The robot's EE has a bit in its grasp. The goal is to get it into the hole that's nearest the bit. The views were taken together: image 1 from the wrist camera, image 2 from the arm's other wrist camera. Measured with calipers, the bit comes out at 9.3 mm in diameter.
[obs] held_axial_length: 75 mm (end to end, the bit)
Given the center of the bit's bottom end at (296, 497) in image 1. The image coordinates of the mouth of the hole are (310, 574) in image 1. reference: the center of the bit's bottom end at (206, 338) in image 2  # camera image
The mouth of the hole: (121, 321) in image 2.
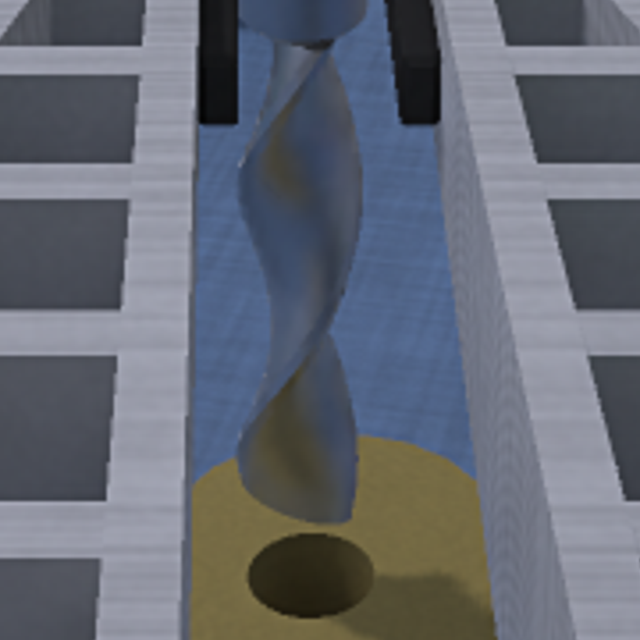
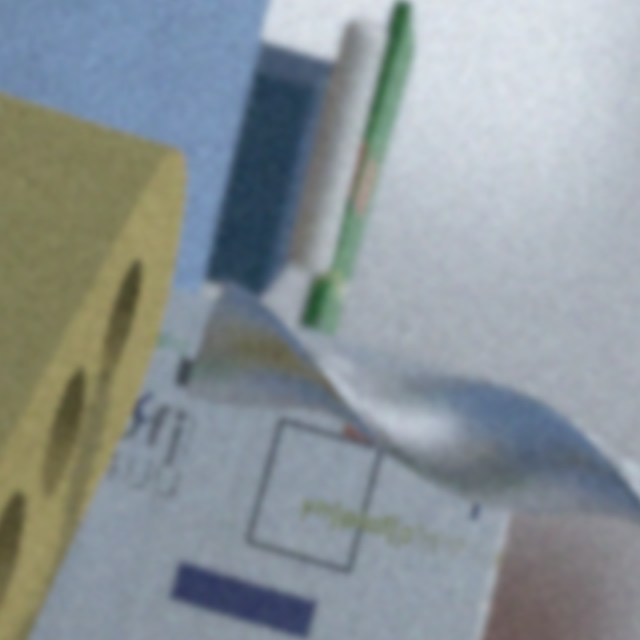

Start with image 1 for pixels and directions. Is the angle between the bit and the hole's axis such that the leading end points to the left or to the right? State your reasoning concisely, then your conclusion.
Leading end at (296, 497)
30 mm back along its center line: (300, 155)
If it were straight, that would be at (280, 140)
The difference has a component of 18.6 px to the right
At about 13.65 px/mm, that's 18.6 / 13.65 = 1.4 mm
Its rear end leans asin(1.4 / 30) = 3° that way, so its leading end points to the left
=> left

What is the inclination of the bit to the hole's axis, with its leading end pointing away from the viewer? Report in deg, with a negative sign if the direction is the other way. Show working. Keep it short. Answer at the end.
If it were straight, the bit would be seen about 54° from end-on
It's seen about 50° from end-on
Its rear end leans 54 - 50 = 4° toward the viewer, so its leading end points away from the viewer
=> 4

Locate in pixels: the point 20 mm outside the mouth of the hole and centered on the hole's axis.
(301, 343)

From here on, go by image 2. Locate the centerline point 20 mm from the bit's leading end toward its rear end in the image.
(455, 432)

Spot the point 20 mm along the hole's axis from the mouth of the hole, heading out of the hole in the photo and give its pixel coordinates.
(372, 396)

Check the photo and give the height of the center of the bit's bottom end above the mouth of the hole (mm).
6.8

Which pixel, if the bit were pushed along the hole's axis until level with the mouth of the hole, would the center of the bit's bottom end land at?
(122, 311)

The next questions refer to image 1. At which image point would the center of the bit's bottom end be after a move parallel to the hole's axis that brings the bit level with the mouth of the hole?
(299, 575)
